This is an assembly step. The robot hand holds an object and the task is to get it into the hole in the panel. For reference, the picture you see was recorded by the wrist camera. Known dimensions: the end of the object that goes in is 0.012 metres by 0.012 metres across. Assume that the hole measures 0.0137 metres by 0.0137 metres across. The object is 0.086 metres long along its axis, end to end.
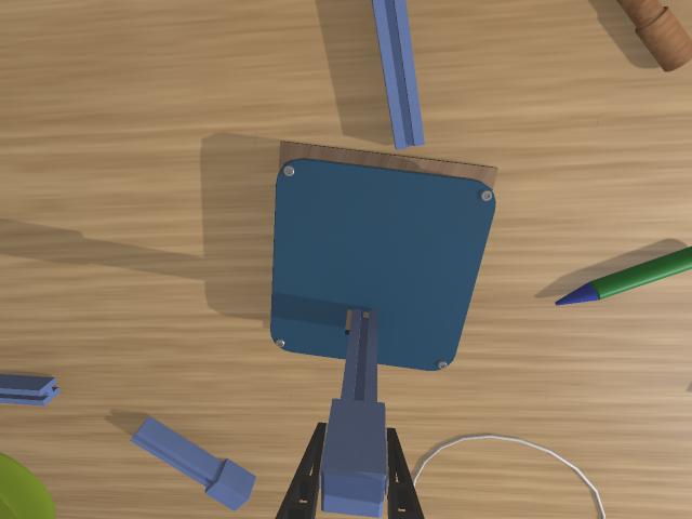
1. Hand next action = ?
Turn the object 5° clockwise, as seen from its tail end. Shift the object 2.1 mm left and 2.8 mm away from the camera. Then guide it straight in.
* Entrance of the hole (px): (360,324)
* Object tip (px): (364,320)
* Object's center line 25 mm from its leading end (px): (362,353)
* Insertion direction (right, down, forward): [0.07, -0.37, 0.93]
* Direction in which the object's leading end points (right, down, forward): [0.09, -0.39, 0.92]
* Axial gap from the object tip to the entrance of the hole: 1.3 mm
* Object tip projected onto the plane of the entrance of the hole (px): (364,319)
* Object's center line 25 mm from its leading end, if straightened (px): (363,352)
